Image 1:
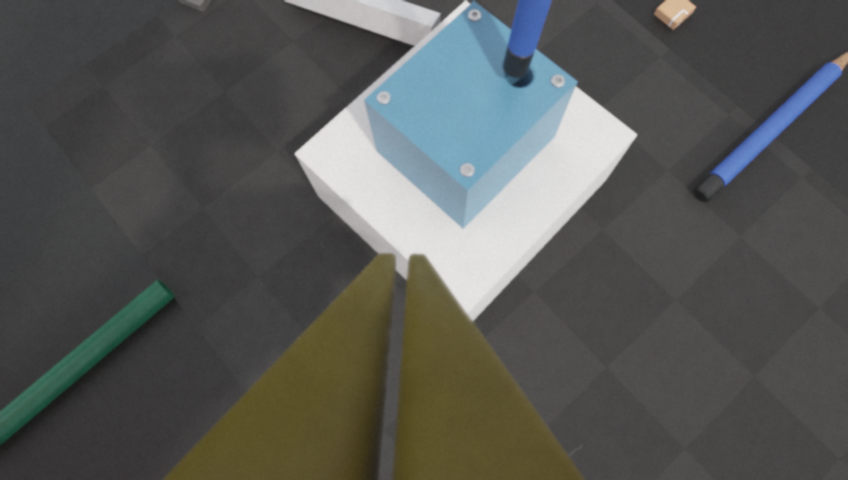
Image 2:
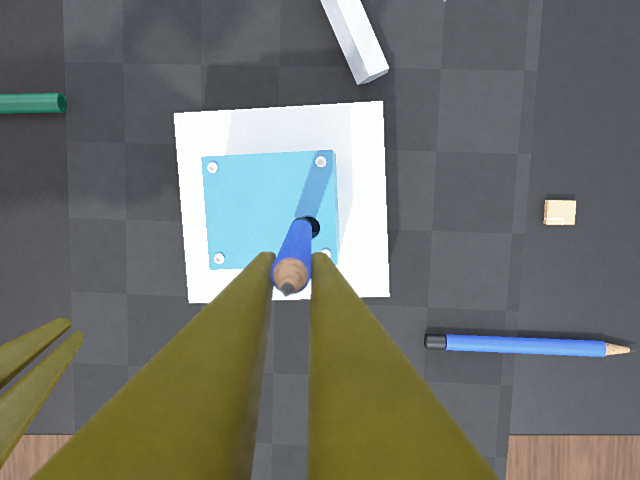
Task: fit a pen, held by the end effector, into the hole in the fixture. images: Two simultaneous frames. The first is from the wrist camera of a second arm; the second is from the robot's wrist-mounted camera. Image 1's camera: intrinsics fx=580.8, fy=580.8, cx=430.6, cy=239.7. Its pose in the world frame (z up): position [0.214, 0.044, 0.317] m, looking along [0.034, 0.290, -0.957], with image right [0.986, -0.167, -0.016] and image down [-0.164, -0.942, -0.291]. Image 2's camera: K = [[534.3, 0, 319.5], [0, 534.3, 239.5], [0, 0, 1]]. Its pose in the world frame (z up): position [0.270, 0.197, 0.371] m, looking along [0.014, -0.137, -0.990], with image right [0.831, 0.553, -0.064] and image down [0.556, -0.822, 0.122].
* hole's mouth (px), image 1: (519, 74)
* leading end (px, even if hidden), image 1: (515, 68)
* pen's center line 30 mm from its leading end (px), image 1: (531, 11)
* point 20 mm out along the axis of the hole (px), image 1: (526, 42)
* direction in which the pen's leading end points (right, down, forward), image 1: [-0.04, 0.34, 0.94]
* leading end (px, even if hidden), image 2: (301, 227)
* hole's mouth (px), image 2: (308, 228)
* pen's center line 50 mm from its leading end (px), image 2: (298, 241)
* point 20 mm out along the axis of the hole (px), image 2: (304, 232)
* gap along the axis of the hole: 6.4 mm
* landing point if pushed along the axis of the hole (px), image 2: (302, 226)
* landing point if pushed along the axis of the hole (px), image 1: (513, 77)

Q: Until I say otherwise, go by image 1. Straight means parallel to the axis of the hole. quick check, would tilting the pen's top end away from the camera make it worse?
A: yes

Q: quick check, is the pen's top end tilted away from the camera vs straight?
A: yes

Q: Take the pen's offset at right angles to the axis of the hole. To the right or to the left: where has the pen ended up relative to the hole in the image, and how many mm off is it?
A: To the left, 2.1 mm

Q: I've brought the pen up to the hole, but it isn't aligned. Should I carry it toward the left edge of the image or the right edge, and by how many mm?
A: The right edge, 2.1 mm

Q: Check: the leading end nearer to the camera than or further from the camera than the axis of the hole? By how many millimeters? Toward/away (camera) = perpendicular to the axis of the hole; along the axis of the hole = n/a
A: nearer, 2.0 mm

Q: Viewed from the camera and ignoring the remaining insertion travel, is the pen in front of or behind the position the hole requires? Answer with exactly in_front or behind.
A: in_front

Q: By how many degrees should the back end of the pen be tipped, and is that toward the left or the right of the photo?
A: 3°, toward the left.

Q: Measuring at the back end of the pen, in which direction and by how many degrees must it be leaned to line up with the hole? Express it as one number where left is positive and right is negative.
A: +3°

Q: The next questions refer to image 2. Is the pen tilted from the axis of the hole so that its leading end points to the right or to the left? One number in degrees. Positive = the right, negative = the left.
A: -4
